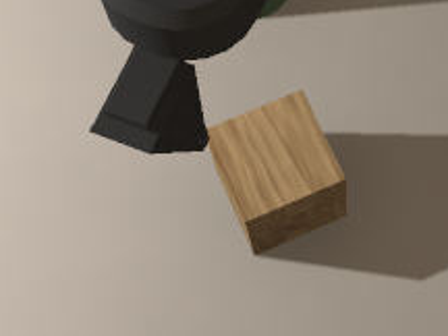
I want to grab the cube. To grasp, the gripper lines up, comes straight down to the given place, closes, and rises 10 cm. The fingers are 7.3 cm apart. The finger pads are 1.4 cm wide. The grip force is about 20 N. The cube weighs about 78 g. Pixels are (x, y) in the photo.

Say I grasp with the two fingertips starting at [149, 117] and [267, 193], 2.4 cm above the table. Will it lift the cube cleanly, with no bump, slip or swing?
No
